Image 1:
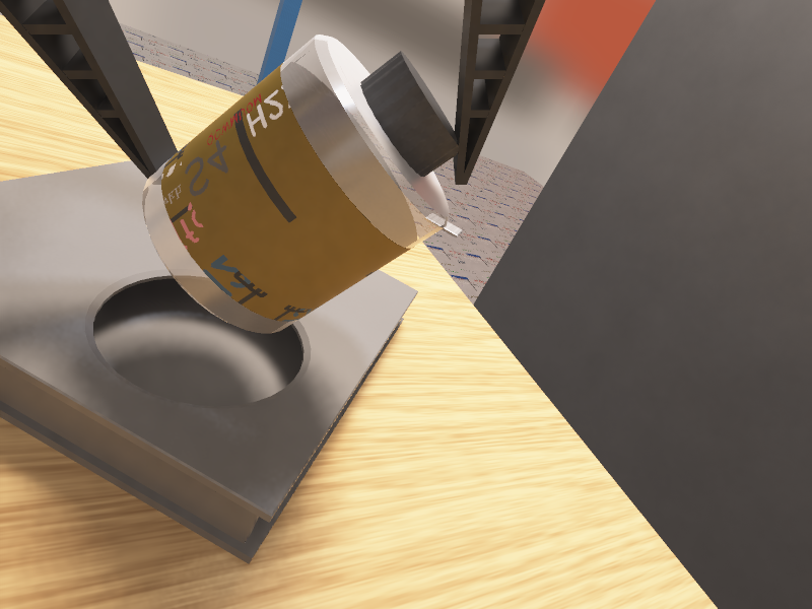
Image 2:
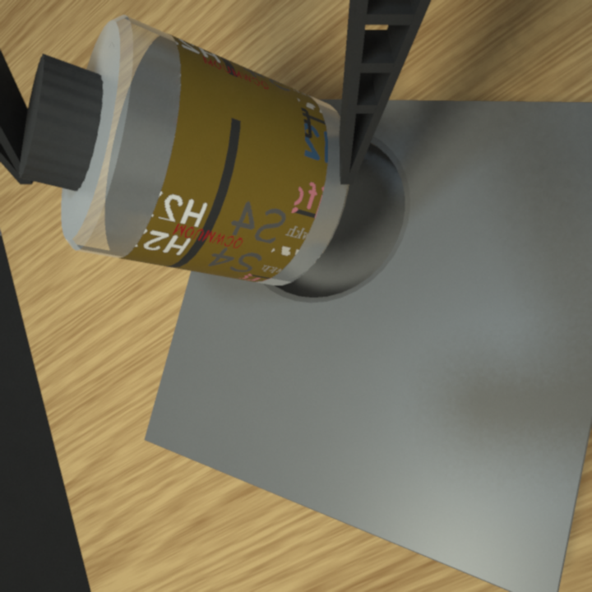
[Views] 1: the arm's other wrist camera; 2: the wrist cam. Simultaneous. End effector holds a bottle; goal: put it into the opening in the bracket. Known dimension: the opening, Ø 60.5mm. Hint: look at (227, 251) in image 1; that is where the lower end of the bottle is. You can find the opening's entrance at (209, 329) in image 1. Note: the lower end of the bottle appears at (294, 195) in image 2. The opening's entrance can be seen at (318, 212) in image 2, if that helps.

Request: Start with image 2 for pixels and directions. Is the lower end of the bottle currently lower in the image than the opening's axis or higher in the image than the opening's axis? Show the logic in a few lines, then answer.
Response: Leading end at (294, 195), opening at (318, 212)
Gap along the axis ≈ 25.6 mm
Pushed straight in, it lands at (325, 222)
Its miss has a component of 10.8 px down in the image
Scale that way ≈ 2.71 px/mm
Offset = 10.8 / 2.71 = 4.0 mm
=> lower

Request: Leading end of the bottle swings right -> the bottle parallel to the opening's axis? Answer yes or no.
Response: no

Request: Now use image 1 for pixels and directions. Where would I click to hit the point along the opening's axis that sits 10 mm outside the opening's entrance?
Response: (217, 303)

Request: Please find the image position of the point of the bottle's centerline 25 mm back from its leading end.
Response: (291, 205)

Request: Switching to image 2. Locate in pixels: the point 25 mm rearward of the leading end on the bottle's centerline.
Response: (220, 173)

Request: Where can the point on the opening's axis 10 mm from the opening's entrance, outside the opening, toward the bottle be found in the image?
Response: (307, 202)

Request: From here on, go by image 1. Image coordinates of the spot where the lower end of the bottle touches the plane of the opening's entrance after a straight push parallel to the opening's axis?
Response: (206, 319)
